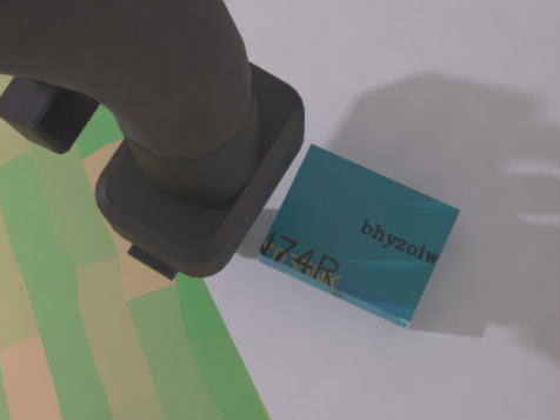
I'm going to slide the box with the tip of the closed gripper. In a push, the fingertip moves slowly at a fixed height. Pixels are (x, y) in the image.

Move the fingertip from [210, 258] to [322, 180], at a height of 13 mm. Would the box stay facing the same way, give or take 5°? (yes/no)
no
